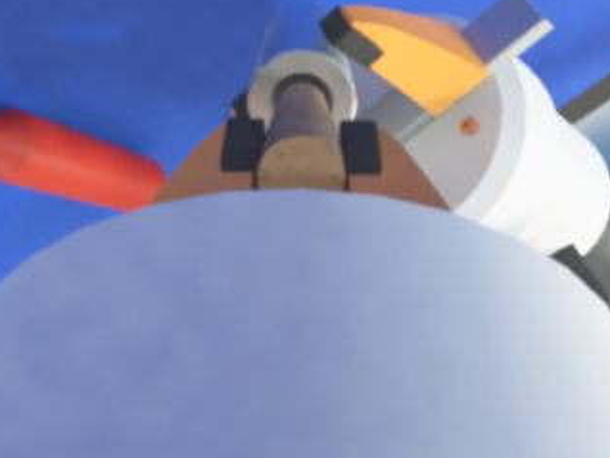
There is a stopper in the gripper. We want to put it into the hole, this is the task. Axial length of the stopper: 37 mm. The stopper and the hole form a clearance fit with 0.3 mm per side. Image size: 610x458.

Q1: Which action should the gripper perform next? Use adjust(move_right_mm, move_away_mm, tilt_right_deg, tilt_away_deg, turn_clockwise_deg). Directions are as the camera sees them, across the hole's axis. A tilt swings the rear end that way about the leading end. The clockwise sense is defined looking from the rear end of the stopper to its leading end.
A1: adjust(-0.1, 0.0, 0, 0, 0)
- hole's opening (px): (301, 103)
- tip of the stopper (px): (301, 105)
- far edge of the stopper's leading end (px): (301, 127)
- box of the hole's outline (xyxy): [269, 72, 333, 133]
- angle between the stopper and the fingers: 18°
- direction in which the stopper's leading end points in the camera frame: [0.00, -0.30, 0.95]
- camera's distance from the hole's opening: 13.9 cm
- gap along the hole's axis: 1.5 mm
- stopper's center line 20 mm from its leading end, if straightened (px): (301, 139)
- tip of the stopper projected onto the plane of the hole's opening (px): (302, 103)
